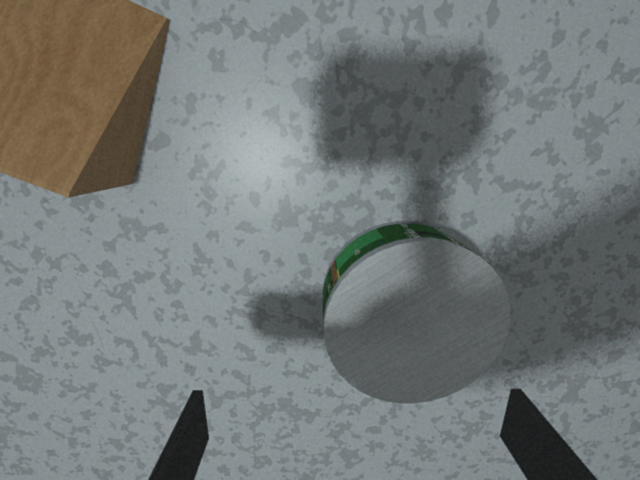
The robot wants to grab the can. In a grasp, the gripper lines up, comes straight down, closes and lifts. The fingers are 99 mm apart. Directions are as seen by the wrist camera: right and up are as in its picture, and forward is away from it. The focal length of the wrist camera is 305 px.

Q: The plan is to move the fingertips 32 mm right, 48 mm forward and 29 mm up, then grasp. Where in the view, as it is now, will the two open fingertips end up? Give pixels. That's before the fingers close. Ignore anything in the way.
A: (308, 297) and (509, 297)

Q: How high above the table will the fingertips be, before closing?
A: 22 mm

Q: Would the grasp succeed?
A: Yes.

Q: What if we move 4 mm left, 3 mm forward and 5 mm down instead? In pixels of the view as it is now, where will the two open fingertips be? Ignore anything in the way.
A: (198, 423) and (488, 421)

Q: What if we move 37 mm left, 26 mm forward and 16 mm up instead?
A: (141, 340) and (379, 340)
